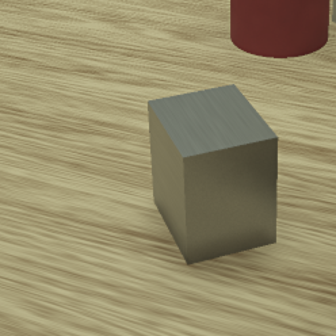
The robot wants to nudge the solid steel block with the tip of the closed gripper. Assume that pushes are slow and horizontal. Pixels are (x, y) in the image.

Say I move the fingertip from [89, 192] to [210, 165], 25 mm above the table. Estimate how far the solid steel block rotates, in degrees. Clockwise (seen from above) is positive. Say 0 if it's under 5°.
42
